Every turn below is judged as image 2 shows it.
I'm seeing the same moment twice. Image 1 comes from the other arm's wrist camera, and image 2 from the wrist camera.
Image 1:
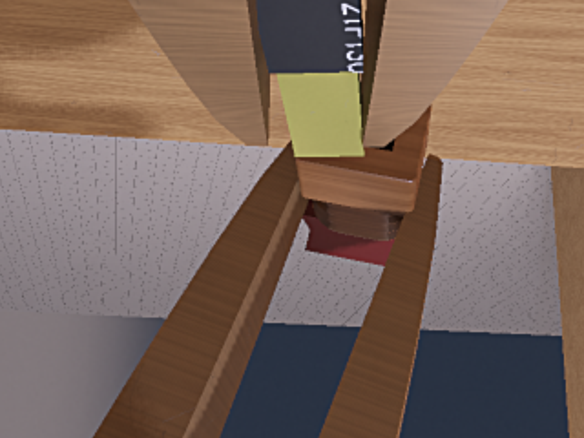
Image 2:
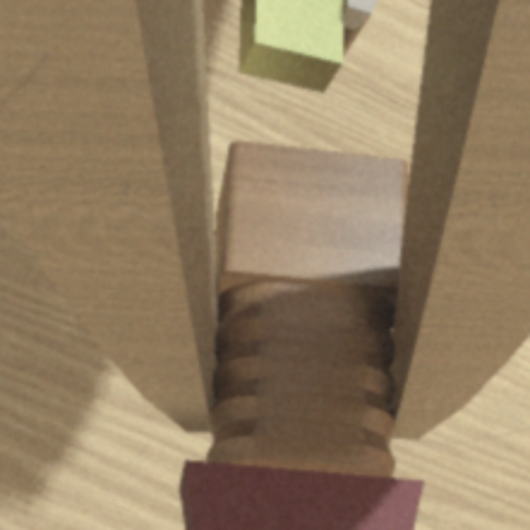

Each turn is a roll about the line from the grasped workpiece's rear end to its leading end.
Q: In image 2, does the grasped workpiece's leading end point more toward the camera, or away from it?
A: Away
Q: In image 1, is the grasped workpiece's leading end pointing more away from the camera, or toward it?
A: Toward
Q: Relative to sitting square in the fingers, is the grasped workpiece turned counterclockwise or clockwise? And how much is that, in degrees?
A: Clockwise, 8°
